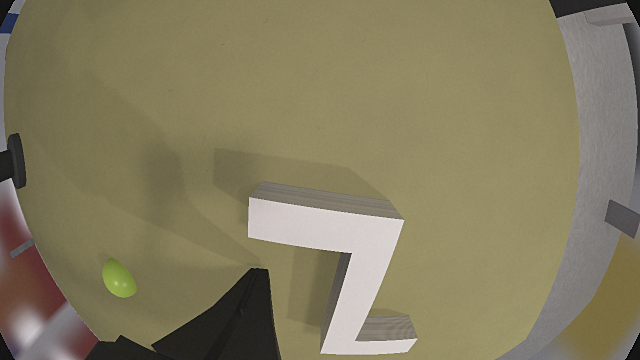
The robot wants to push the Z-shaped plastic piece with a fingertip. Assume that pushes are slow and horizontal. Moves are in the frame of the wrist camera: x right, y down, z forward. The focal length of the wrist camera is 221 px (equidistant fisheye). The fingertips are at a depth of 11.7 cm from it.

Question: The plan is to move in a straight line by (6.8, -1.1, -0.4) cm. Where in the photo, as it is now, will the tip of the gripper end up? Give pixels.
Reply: (380, 256)

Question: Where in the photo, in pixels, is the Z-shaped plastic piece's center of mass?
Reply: (351, 291)

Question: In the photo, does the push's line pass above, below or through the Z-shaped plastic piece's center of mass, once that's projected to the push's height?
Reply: Above it

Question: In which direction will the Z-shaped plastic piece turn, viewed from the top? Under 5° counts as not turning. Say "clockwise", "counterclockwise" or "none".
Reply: clockwise
